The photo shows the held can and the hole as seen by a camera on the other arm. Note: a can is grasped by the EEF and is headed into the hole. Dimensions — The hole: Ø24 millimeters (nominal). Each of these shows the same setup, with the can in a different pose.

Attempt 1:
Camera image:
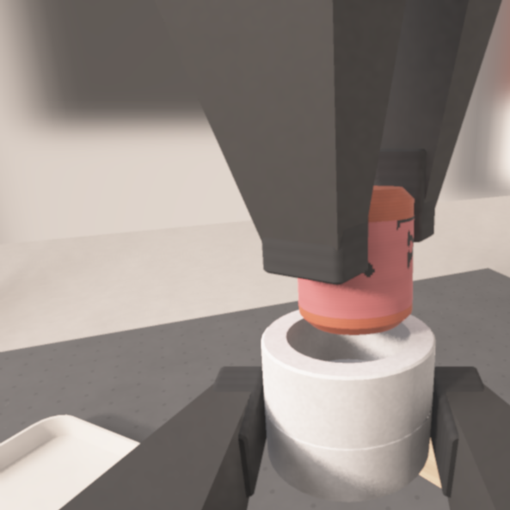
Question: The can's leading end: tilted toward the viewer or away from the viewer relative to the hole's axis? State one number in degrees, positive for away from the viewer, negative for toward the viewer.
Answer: -3

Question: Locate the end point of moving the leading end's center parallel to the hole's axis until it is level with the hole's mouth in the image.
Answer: [355, 327]

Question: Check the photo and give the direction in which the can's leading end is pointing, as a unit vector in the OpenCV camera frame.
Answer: [0.02, 0.98, 0.21]

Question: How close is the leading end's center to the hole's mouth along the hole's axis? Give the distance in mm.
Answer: 2.0 mm

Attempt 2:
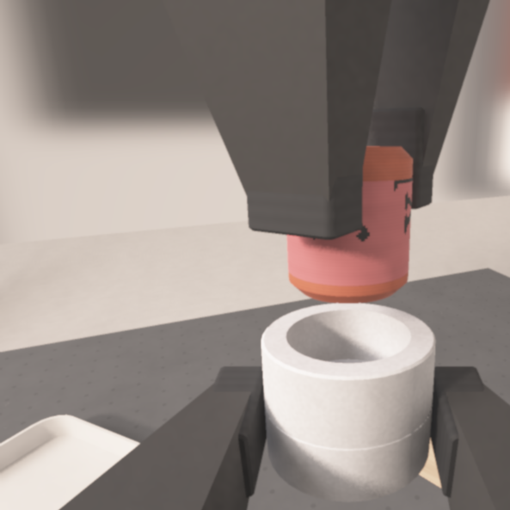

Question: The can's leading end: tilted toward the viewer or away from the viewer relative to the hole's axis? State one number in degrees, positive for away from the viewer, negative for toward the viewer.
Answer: 0

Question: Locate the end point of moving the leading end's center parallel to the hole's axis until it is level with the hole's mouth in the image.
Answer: [348, 332]

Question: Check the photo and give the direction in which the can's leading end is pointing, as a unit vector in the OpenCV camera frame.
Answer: [0.00, 0.97, 0.26]

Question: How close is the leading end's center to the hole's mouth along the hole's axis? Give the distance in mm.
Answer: 9.4 mm

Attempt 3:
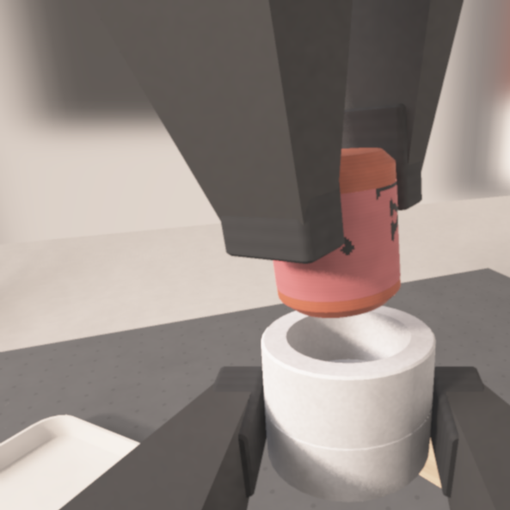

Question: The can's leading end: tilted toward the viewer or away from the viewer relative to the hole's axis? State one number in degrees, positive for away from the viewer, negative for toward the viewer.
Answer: 3

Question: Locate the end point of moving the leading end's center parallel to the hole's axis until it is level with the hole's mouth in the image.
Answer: [340, 339]

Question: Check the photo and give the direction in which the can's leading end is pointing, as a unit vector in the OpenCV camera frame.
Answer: [0.08, 0.95, 0.31]

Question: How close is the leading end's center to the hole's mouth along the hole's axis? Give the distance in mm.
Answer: 8.5 mm

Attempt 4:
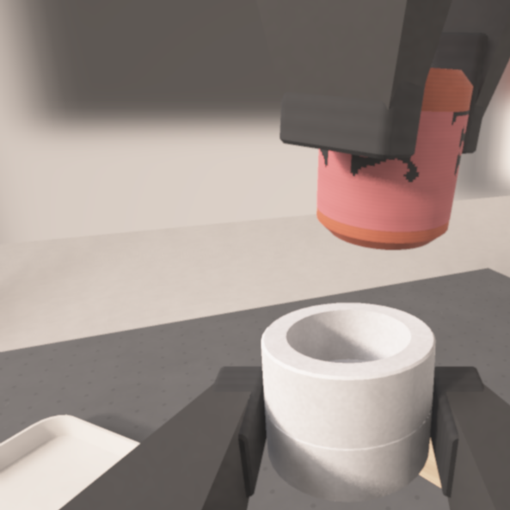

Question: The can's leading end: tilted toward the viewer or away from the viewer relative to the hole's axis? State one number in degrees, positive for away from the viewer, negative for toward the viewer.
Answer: 10

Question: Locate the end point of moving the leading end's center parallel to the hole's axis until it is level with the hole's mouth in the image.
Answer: [378, 343]

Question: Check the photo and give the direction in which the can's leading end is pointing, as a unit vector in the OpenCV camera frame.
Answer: [-0.07, 0.90, 0.42]

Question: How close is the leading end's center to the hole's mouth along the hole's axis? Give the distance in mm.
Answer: 21.3 mm

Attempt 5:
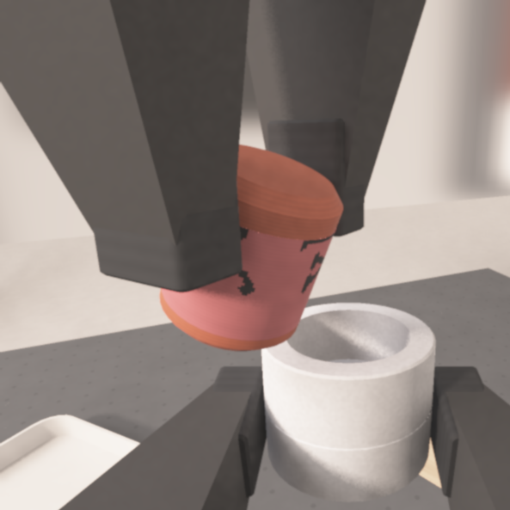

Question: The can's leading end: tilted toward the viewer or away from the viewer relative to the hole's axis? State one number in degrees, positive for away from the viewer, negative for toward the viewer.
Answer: 13

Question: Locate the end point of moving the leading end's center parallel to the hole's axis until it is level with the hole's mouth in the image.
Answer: [233, 360]

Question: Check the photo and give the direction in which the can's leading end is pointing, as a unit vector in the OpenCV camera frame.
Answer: [-0.35, 0.85, 0.40]

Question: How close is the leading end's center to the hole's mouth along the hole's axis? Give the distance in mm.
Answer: 8.5 mm

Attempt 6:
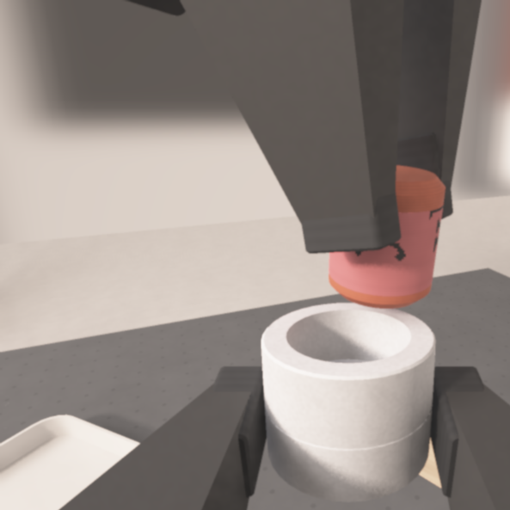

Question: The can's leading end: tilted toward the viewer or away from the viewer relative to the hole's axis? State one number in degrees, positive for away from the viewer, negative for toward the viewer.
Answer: 7

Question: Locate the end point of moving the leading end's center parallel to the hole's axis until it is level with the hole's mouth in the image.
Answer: [378, 309]

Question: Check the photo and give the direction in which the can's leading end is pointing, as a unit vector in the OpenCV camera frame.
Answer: [-0.06, 0.93, 0.37]

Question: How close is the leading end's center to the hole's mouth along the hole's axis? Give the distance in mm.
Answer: 4.8 mm

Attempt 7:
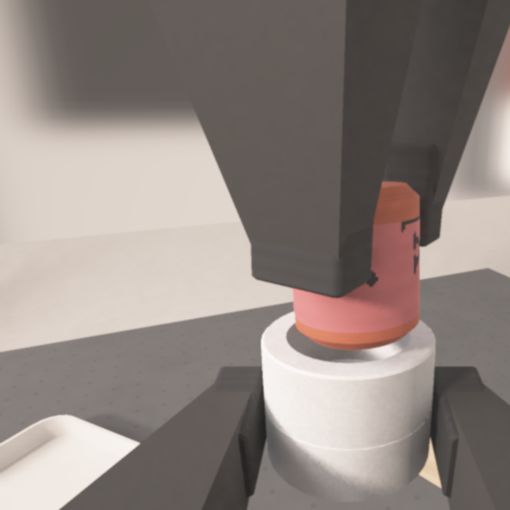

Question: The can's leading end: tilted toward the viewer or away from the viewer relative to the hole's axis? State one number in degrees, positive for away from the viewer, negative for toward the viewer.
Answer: -1

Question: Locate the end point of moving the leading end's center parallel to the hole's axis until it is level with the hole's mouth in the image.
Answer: [357, 344]

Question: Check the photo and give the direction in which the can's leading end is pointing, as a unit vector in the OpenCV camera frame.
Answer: [0.04, 0.97, 0.24]

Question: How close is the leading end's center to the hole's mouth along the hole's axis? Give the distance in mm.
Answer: 3.2 mm

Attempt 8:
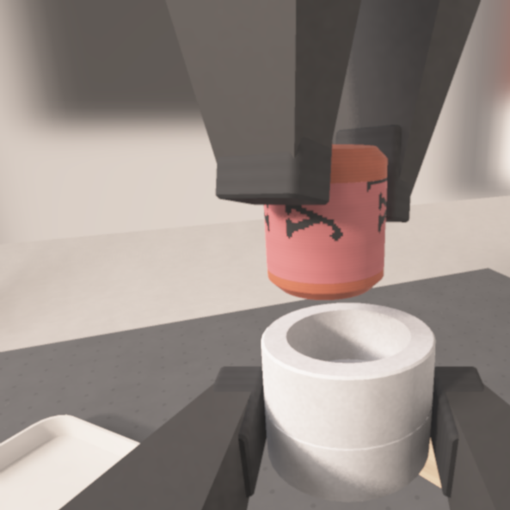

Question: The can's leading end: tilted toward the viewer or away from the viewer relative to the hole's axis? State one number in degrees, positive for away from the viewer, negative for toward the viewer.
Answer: 2

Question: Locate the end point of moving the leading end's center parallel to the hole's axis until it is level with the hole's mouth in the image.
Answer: [327, 327]

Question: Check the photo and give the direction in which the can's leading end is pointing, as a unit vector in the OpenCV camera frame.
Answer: [0.00, 0.95, 0.30]

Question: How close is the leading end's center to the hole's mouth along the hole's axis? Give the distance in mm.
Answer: 9.5 mm
